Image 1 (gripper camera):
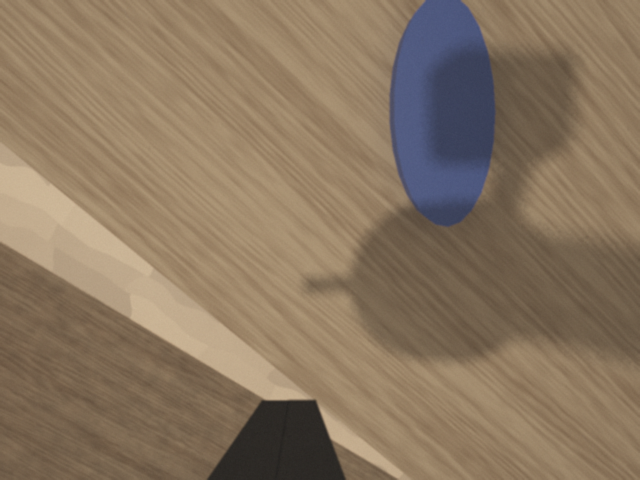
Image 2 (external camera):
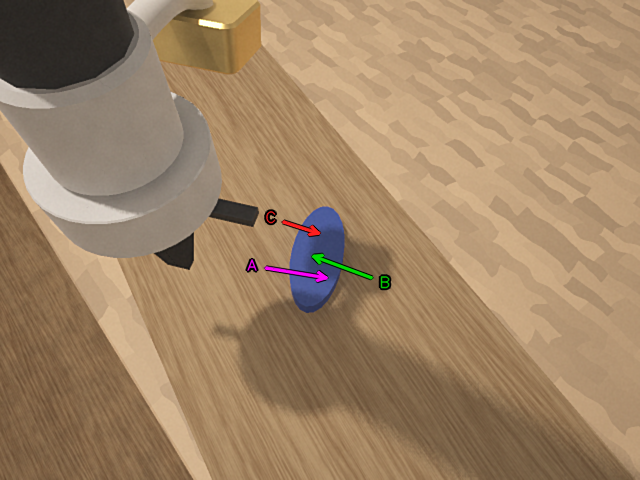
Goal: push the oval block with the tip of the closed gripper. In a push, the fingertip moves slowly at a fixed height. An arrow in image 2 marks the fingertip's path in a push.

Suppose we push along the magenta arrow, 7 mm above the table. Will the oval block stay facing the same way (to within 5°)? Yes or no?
No
